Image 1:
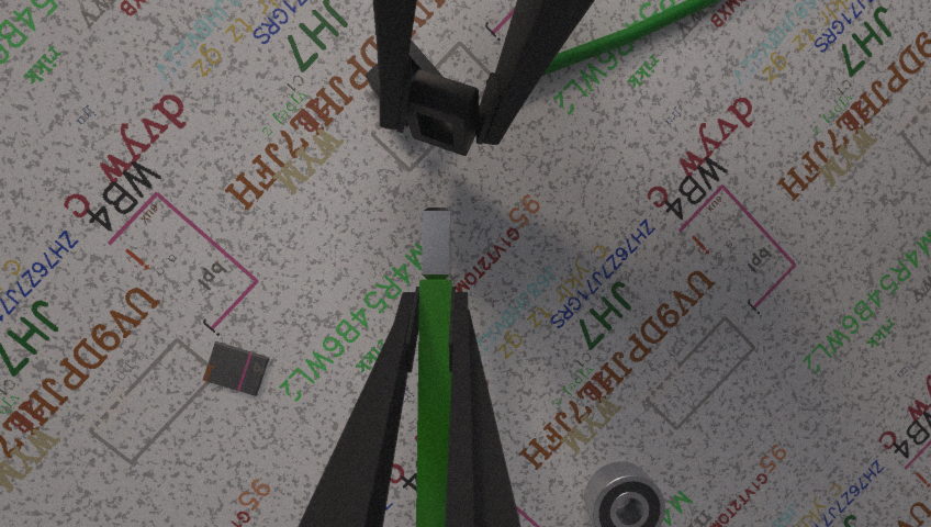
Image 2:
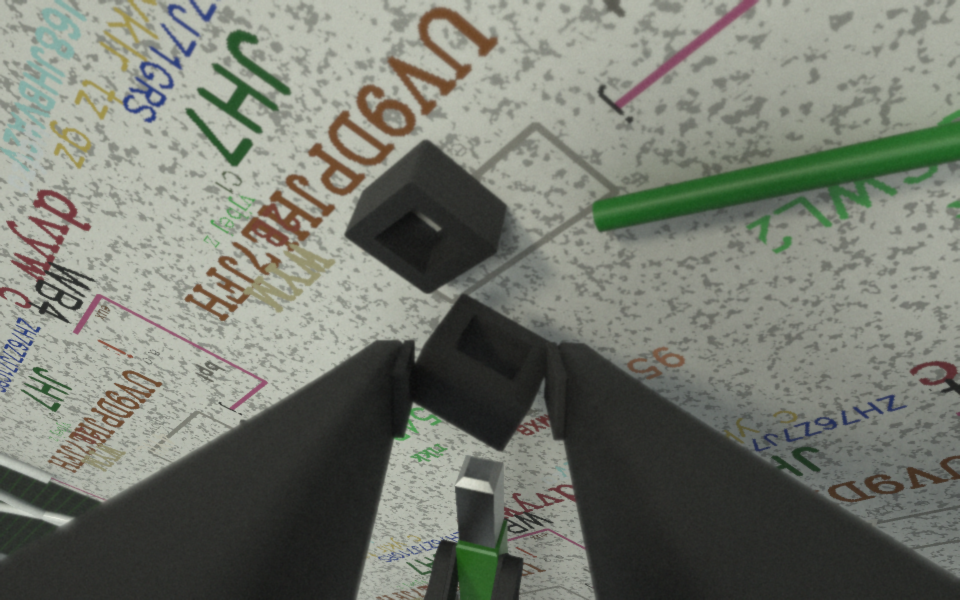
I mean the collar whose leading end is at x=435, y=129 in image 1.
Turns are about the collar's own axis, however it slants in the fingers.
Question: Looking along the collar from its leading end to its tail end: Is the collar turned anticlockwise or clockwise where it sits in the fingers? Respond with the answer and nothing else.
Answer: Anticlockwise
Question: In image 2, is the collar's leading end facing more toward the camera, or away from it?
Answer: Away
